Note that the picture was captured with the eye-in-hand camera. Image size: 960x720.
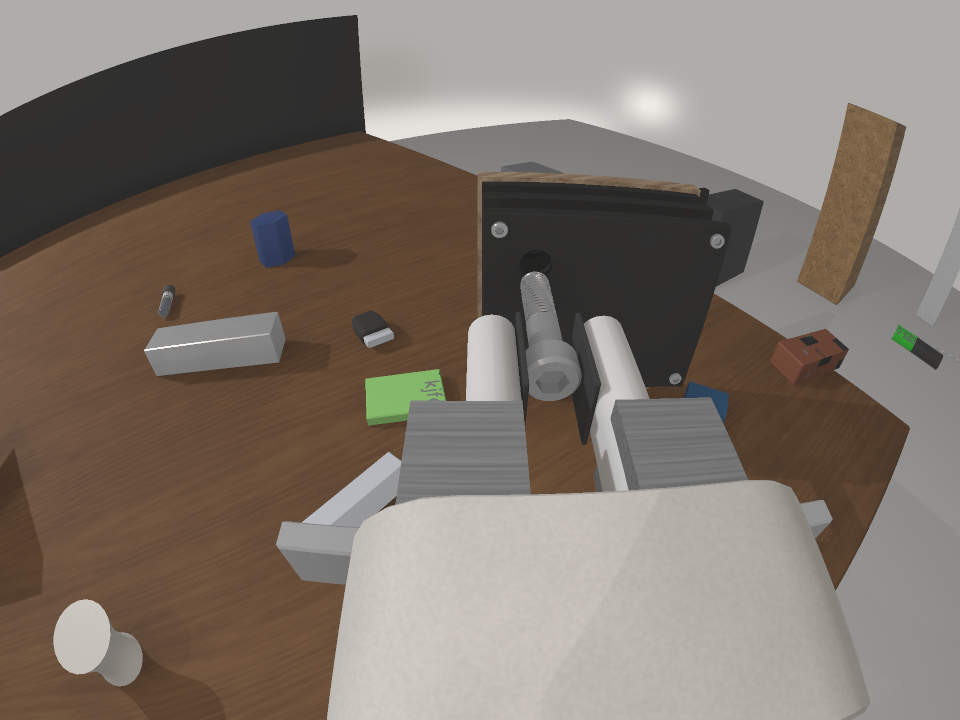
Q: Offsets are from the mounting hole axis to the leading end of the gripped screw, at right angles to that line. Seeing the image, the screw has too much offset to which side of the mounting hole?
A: The left
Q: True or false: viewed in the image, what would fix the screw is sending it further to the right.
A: True
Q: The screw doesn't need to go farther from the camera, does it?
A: No, it doesn't.
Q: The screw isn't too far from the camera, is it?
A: Yes, it is.
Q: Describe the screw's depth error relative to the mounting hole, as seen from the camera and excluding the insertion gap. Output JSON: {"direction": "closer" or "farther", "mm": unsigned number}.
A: {"direction": "farther", "mm": 5.5}
